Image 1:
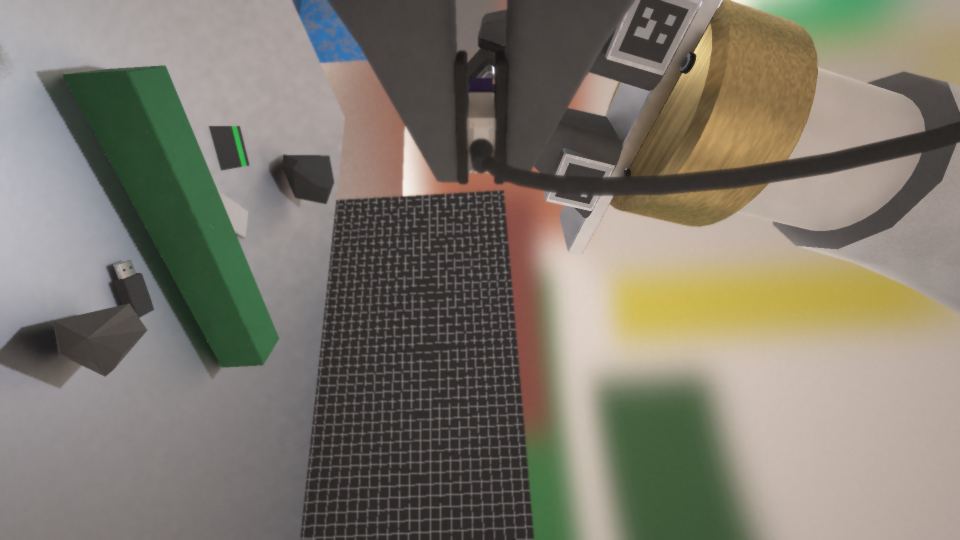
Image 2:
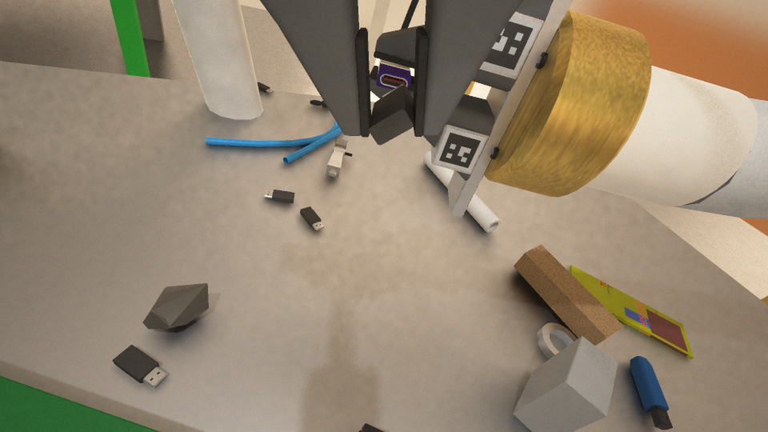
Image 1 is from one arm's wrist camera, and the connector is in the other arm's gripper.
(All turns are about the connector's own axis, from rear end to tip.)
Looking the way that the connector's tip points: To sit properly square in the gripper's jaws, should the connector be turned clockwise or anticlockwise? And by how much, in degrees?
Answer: clockwise, 31.2°
